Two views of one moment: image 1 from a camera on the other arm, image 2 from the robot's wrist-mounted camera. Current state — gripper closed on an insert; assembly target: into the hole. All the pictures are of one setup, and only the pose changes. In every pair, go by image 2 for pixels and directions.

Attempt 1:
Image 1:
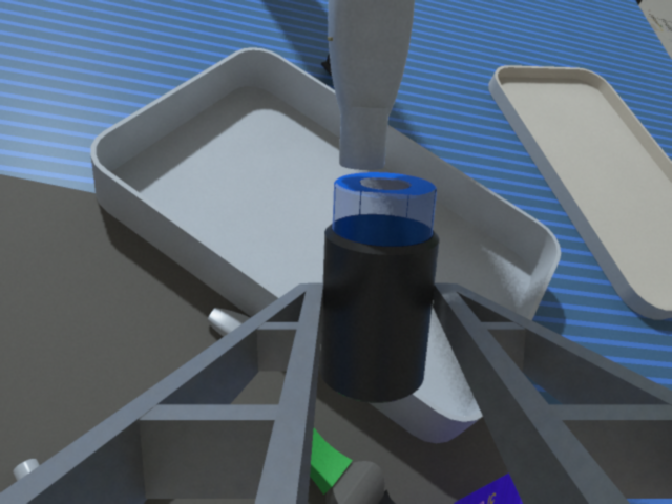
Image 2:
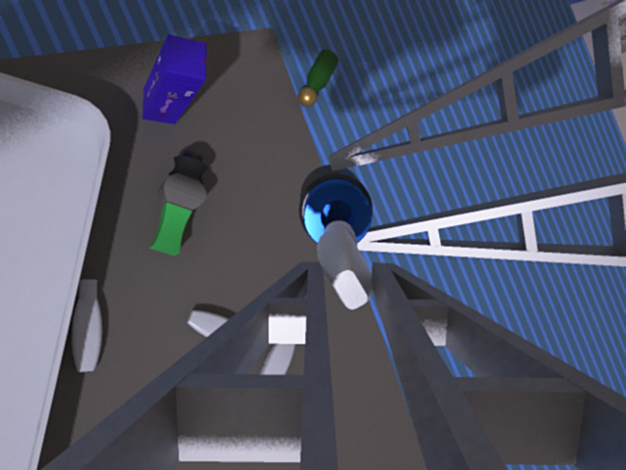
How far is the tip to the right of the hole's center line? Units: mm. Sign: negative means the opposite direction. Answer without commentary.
0
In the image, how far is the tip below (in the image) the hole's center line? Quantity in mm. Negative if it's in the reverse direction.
5
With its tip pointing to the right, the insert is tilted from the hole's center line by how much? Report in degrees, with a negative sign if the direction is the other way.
1
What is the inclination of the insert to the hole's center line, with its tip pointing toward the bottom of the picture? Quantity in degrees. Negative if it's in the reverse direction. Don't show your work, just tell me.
0

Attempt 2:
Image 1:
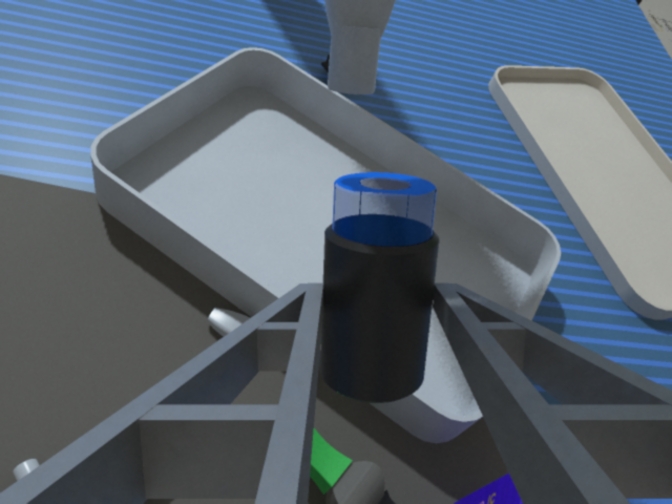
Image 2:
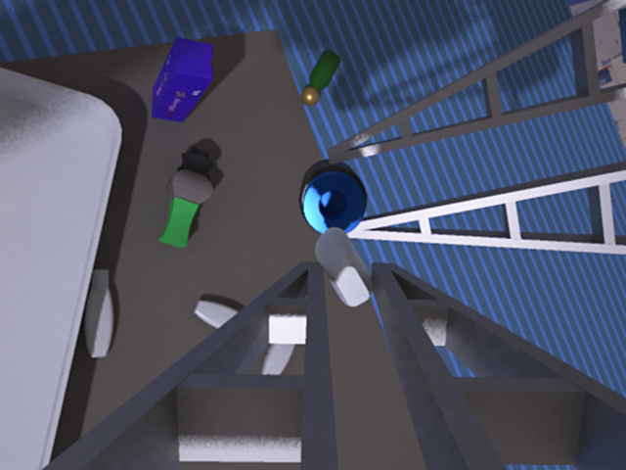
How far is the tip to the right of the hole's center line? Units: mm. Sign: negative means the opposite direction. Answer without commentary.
-1
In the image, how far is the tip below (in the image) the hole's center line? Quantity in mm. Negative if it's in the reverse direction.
8
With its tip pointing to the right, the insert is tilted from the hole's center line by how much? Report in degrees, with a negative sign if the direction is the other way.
-2
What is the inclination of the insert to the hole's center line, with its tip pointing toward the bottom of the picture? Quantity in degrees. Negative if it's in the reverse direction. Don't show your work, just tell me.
3

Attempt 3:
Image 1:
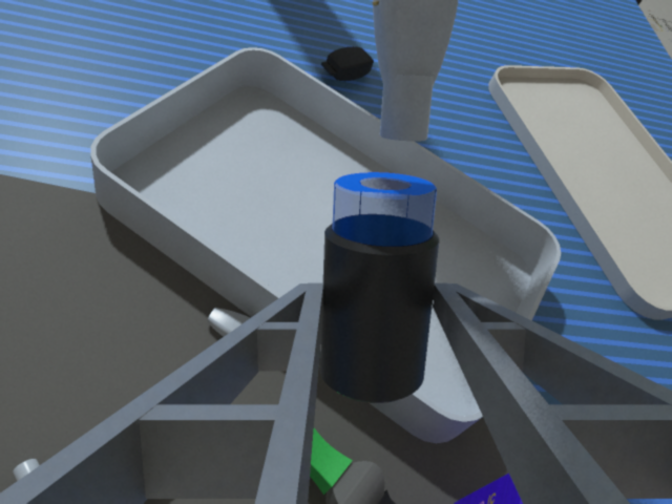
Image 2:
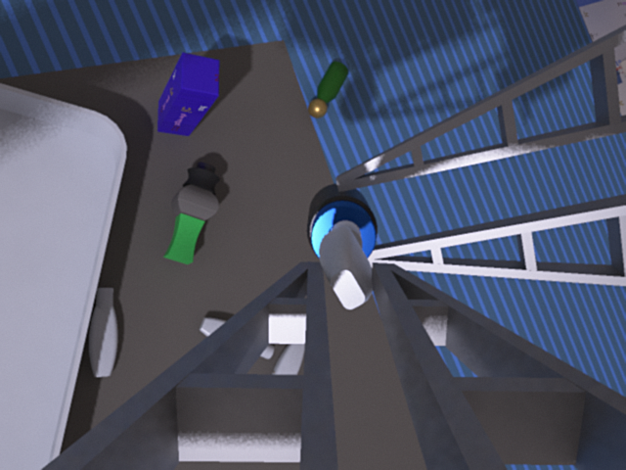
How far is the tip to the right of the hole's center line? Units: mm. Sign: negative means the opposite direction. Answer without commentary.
0
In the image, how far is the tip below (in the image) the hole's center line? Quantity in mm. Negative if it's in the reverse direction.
-3
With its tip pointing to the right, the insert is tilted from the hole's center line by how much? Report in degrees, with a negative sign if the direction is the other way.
2
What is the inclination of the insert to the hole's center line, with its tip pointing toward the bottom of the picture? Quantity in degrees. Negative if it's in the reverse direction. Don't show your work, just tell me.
0
